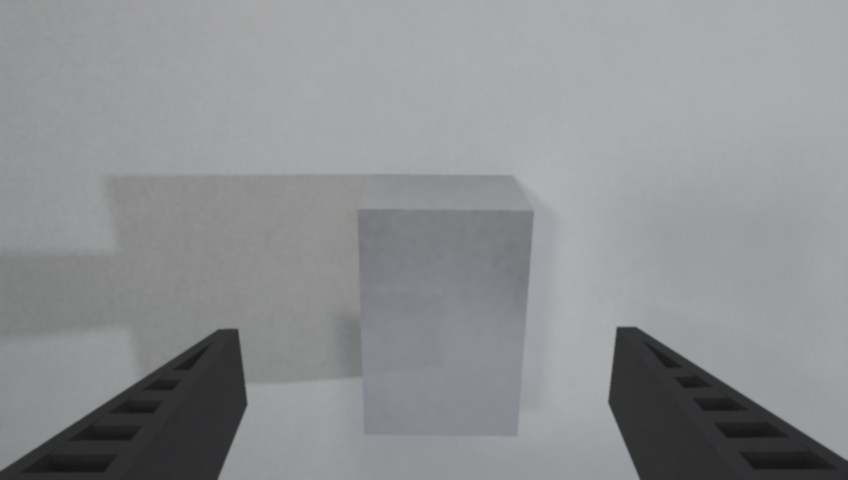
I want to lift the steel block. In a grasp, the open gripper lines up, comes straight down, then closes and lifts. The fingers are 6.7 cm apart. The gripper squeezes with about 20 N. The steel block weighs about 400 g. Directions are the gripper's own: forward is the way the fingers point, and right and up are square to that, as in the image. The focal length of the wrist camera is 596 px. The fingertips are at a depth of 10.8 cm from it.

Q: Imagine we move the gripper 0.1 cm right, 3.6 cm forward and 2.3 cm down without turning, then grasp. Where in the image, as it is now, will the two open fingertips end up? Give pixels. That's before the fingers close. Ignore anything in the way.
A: (298, 367) and (565, 366)

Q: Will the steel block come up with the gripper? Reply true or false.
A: true

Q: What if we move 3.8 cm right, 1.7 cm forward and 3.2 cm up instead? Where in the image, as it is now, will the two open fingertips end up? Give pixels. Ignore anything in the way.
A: (448, 171) and (799, 168)

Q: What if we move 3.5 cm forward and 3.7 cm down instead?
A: (295, 420) and (555, 419)

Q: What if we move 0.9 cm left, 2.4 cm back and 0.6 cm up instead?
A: (124, 421) and (604, 419)

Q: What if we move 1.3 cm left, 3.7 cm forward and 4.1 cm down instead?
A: (253, 427) and (507, 426)

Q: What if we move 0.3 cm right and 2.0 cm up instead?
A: (248, 267) and (641, 265)
